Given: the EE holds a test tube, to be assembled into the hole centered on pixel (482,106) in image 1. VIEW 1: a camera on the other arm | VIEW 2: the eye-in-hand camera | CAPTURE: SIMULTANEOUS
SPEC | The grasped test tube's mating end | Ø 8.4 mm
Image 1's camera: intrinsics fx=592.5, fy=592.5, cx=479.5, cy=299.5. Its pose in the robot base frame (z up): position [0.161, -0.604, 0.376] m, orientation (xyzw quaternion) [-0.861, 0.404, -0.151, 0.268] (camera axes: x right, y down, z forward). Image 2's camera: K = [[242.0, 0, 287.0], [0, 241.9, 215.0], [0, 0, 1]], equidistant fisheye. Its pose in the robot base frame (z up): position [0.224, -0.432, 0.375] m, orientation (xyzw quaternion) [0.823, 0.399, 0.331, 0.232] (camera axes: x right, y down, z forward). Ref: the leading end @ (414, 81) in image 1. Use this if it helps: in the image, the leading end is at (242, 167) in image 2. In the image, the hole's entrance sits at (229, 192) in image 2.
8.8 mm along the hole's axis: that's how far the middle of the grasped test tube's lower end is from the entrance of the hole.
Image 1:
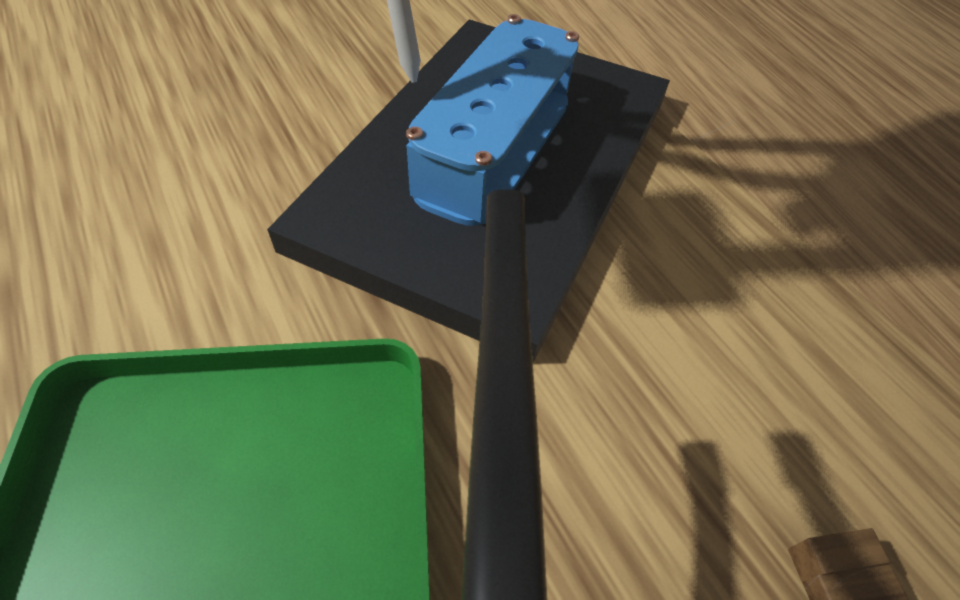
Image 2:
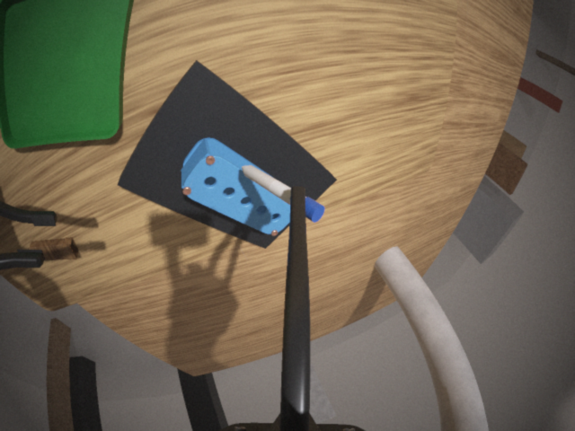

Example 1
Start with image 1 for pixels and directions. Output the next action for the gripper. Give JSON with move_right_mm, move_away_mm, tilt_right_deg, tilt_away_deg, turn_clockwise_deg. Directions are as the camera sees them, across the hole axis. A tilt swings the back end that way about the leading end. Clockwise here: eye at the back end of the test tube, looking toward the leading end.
{"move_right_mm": 28.0, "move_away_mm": -2.8, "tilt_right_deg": 10, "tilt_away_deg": -20, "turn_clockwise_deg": 0}
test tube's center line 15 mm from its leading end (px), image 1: (406, 42)
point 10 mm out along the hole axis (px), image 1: (484, 84)
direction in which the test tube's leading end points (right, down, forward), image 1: [0.14, 0.81, 0.57]
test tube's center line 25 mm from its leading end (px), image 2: (265, 181)
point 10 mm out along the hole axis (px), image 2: (231, 200)
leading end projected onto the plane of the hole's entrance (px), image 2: (240, 161)
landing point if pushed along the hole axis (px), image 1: (415, 100)
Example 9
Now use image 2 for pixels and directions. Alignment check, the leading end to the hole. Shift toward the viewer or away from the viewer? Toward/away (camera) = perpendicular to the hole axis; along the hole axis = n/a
away
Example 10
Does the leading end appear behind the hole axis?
no
